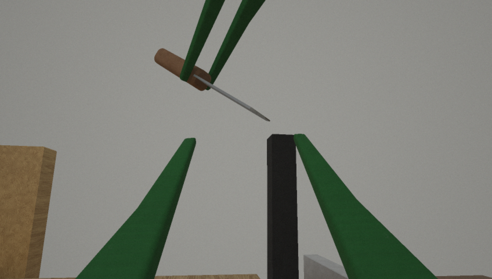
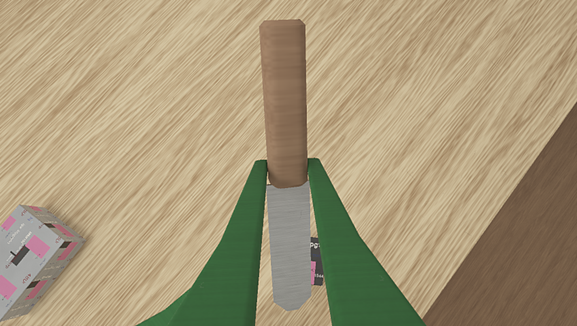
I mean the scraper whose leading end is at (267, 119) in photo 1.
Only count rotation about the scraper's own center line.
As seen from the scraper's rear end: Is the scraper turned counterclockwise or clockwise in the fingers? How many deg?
Counterclockwise, 10°
